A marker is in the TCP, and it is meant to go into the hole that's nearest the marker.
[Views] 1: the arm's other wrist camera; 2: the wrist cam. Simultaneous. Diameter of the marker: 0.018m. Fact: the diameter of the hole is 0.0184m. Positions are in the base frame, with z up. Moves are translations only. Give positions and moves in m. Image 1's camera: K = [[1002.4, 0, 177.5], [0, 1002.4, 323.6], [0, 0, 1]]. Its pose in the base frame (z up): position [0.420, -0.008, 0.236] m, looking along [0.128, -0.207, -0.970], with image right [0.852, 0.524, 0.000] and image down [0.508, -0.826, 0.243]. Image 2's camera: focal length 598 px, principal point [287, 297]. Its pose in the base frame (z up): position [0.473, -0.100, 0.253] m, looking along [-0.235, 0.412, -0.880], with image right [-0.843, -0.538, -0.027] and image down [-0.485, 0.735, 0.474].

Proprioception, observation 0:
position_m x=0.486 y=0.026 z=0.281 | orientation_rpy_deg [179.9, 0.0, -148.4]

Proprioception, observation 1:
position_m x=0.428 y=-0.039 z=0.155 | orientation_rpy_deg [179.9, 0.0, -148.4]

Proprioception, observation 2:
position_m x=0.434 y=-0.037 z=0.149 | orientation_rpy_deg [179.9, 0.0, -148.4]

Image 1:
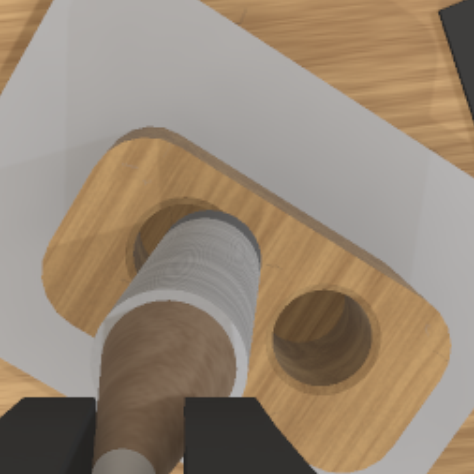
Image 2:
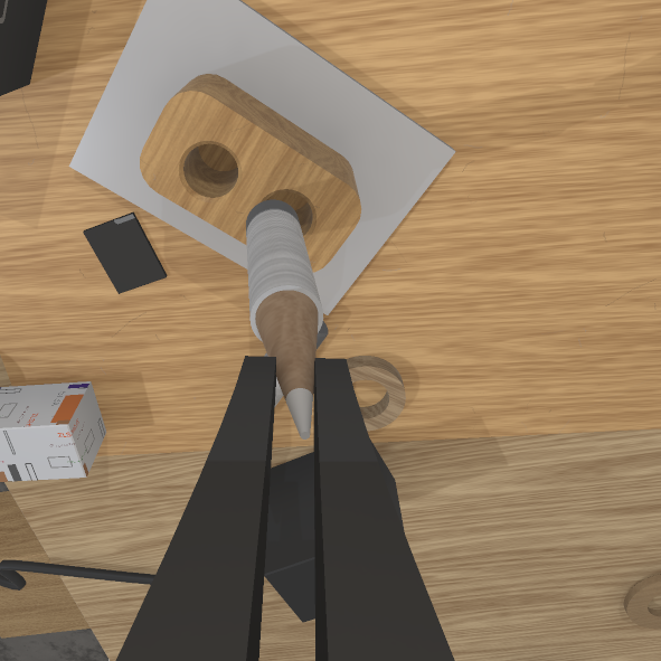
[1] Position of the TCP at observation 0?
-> x=0.486 y=0.026 z=0.281

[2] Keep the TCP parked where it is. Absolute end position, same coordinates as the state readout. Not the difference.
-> x=0.434 y=-0.037 z=0.149

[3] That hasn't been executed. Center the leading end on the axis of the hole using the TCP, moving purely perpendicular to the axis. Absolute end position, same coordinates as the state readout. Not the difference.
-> x=0.430 y=-0.039 z=0.149

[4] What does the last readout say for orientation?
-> [179.9, 0.0, -148.4]
